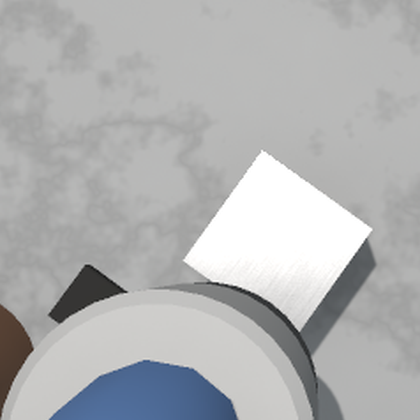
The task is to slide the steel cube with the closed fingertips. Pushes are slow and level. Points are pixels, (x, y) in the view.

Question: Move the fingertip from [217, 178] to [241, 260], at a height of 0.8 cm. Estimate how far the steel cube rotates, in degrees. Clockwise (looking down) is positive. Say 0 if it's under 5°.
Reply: -28
